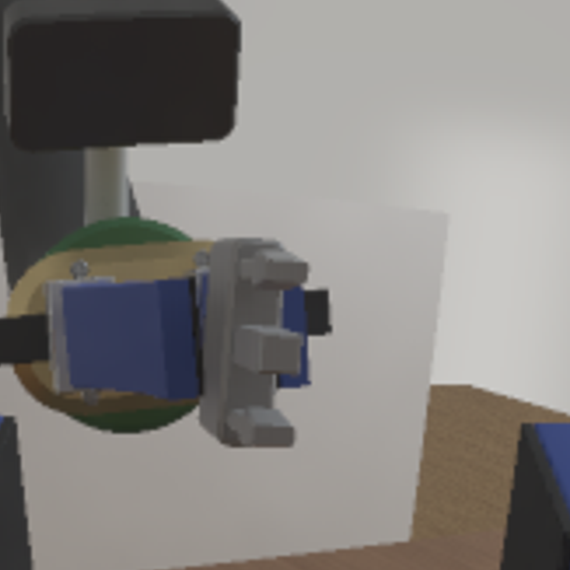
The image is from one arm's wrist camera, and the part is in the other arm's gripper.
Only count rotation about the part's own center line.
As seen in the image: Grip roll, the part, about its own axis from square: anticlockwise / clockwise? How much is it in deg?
8° clockwise
